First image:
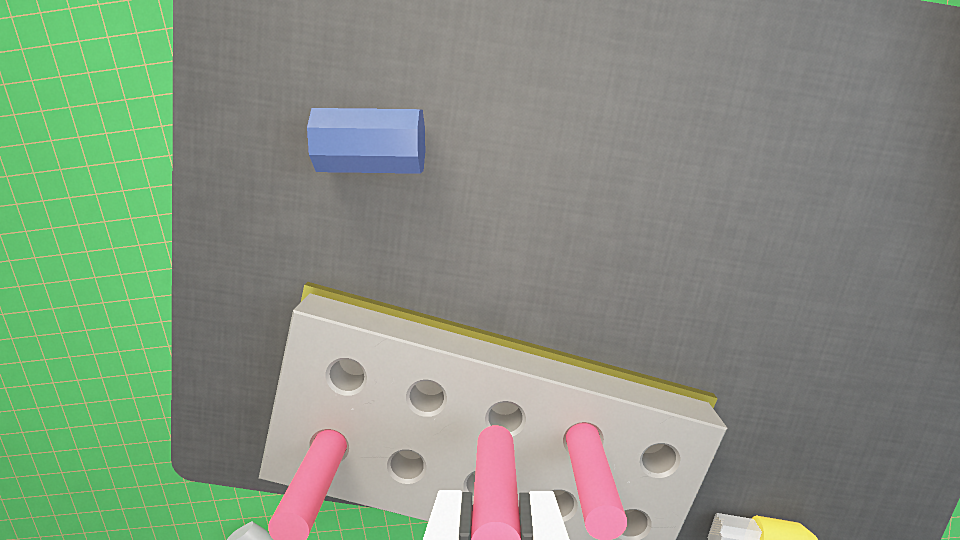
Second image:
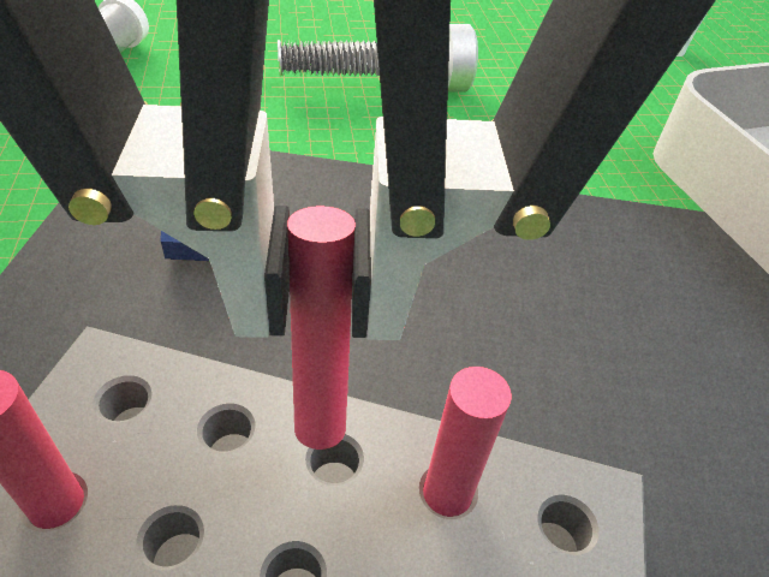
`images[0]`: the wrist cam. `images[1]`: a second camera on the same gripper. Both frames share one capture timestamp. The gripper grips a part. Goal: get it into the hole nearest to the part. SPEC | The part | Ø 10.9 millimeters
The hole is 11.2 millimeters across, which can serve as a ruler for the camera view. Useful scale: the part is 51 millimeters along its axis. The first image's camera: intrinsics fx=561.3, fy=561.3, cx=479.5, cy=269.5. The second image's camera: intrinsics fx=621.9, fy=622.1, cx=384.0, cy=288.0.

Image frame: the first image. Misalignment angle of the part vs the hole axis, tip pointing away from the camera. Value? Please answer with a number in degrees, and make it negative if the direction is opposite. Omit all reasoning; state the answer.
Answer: 9
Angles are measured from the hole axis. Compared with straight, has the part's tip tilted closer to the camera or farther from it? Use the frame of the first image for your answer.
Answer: Farther from the camera.
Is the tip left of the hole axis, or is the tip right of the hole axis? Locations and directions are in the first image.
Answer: Left
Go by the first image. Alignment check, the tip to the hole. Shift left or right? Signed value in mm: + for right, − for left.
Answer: 3.3
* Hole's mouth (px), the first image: (505, 419)
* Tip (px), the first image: (495, 442)
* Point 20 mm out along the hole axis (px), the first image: (506, 455)
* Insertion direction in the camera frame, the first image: [0.02, -0.27, 0.96]
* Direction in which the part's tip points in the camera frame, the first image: [0.03, -0.12, 0.99]
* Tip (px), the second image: (320, 428)
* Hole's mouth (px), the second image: (334, 458)
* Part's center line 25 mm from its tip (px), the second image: (320, 341)
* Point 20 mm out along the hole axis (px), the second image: (336, 409)
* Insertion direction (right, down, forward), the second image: [-0.07, 0.69, 0.72]
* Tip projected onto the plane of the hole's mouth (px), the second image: (320, 458)
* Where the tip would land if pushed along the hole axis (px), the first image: (495, 419)
